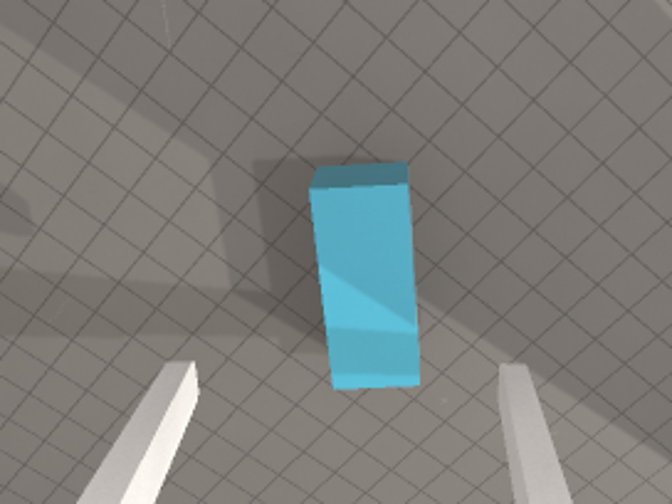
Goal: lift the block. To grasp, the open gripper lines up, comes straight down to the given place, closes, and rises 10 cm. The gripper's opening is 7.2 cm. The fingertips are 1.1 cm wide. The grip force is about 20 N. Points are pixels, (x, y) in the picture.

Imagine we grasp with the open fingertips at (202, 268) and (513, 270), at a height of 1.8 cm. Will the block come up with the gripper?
No.
